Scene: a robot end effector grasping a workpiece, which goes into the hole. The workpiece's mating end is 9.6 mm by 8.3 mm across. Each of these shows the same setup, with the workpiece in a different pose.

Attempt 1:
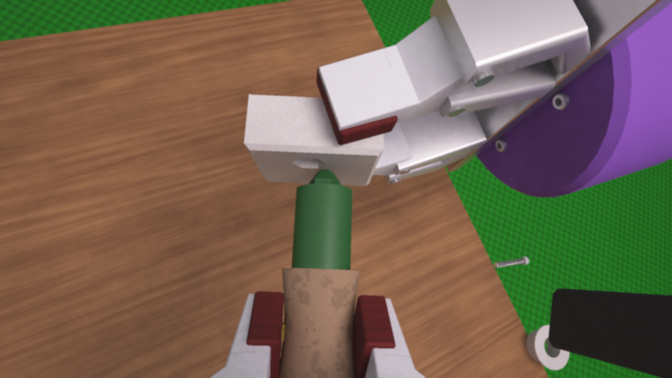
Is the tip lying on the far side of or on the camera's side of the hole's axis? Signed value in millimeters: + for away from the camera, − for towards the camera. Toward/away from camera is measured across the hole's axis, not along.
3.1

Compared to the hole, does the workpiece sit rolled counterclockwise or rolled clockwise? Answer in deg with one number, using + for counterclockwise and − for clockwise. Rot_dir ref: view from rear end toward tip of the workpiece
7

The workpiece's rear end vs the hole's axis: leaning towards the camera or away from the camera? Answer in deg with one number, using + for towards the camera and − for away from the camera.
0
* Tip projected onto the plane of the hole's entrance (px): [325, 167]

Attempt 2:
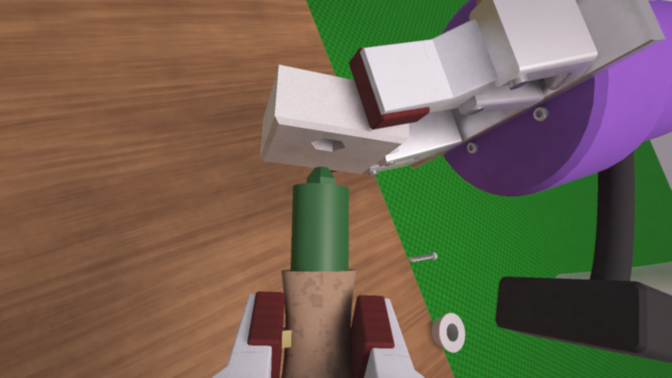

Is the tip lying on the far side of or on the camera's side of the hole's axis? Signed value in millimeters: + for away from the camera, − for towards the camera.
3.0

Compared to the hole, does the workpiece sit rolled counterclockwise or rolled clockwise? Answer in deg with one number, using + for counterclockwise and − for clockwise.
-10

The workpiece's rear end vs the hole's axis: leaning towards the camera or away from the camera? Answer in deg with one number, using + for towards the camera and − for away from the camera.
-5
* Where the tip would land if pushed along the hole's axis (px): [322, 148]

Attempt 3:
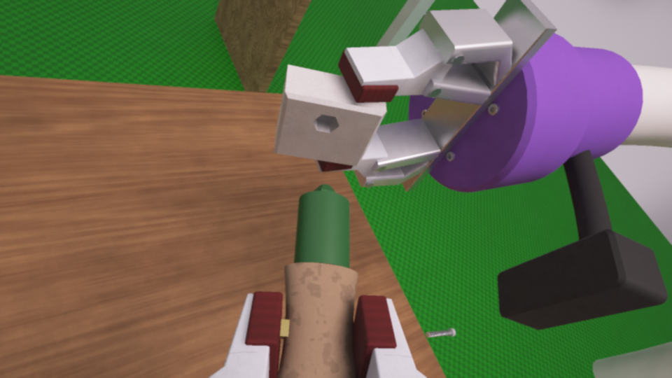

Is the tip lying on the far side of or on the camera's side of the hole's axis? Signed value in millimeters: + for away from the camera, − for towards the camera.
0.0

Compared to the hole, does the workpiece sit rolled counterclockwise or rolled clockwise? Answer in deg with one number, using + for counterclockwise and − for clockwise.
-4

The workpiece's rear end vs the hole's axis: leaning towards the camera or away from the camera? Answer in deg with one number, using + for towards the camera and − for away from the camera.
-2
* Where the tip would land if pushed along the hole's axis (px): [326, 123]

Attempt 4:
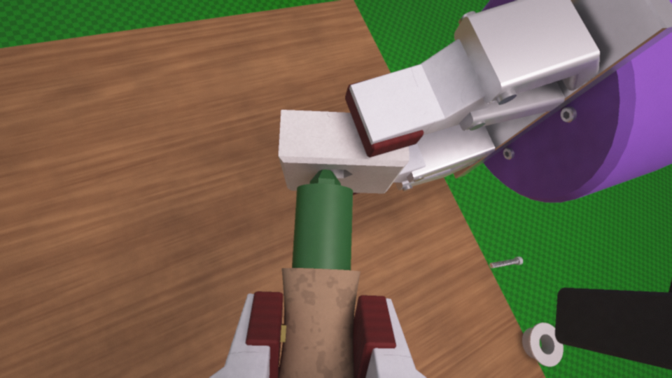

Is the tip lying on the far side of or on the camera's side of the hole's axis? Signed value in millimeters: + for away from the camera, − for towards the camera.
-3.4

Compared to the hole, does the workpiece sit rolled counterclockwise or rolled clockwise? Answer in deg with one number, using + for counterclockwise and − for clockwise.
-3

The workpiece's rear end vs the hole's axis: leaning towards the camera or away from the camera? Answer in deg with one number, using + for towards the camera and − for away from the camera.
0
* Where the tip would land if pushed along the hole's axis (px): [325, 170]

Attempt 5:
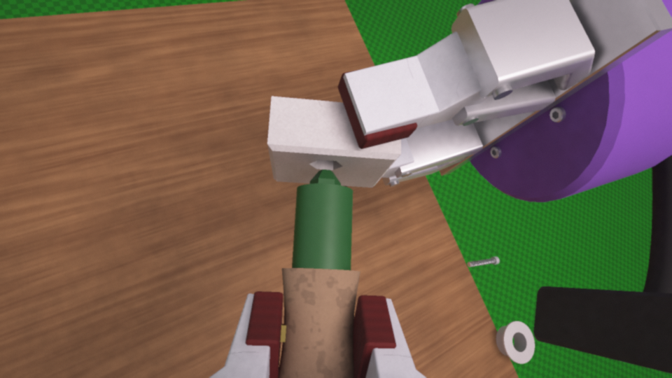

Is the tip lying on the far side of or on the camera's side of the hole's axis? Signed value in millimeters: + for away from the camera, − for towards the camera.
0.0

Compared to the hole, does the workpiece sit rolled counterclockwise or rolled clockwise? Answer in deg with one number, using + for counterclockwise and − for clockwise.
0

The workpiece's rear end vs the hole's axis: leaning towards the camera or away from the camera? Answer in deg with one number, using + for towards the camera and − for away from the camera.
0
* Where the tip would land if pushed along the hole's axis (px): [326, 165]

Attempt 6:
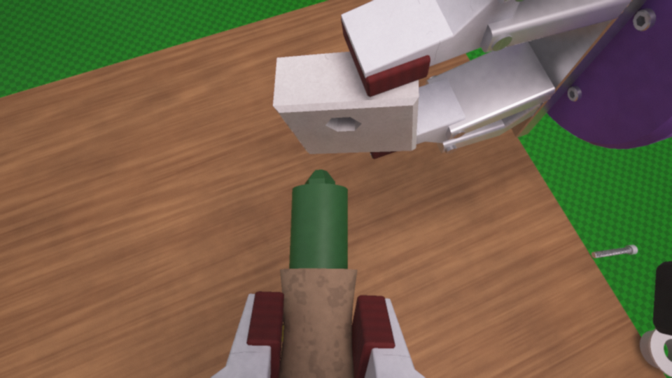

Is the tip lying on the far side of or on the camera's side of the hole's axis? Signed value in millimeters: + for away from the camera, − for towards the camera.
11.5

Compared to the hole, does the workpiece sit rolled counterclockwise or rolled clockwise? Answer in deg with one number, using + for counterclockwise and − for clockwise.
-1

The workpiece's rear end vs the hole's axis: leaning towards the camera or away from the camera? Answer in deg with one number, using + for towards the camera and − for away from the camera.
0
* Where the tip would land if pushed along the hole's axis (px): [321, 139]

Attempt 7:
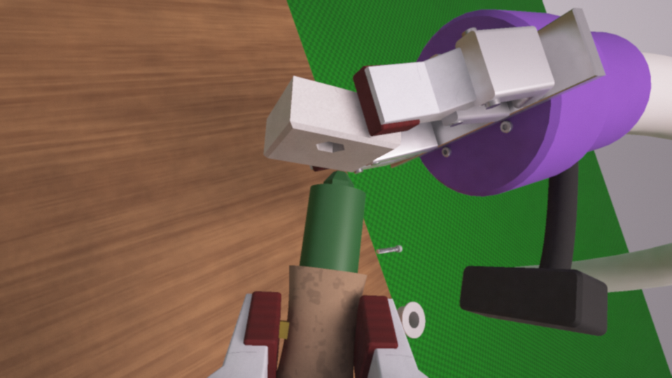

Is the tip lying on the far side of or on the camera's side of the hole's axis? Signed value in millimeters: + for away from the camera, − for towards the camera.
-7.2

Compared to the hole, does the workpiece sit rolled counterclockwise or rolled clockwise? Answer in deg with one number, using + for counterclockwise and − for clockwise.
17

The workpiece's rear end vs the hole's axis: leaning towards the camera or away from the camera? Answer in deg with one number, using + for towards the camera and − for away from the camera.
1
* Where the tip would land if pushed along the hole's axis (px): [341, 139]

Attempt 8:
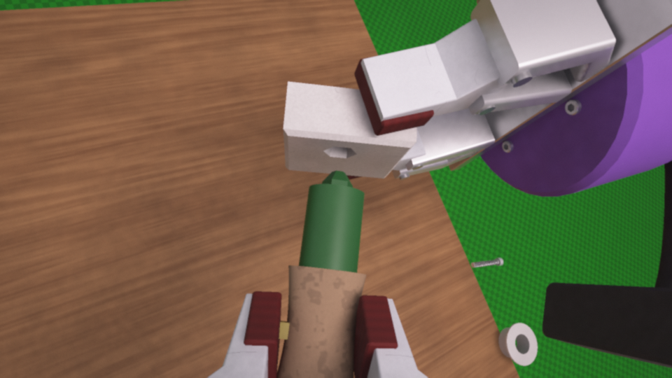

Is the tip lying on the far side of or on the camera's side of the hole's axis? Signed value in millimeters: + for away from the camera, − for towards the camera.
1.7

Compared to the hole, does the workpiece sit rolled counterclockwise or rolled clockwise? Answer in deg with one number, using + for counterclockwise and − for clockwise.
-2

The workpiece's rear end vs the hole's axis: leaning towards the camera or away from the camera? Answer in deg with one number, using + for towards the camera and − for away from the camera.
0
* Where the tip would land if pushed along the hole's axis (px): [339, 154]
